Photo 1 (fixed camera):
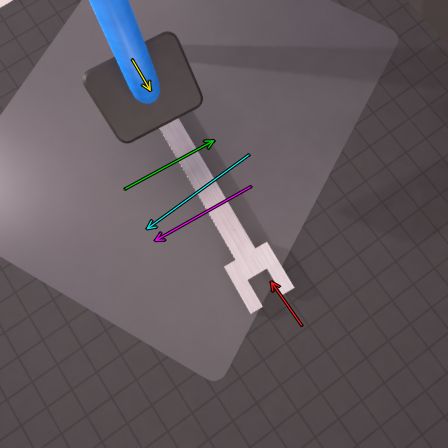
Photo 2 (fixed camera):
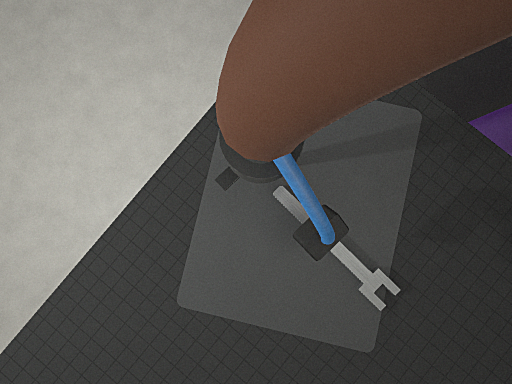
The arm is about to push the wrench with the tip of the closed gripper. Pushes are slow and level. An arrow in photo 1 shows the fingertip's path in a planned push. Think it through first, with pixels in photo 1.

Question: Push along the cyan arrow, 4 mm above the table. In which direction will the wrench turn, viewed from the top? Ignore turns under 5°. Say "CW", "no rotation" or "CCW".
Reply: Center of mass: [210, 195]
Path: [248, 154] to [147, 228]
Looking along the push, its line passes 9 mm right of the center of mass.
Pushing on the right turns it counterclockwise.
Answer: CCW
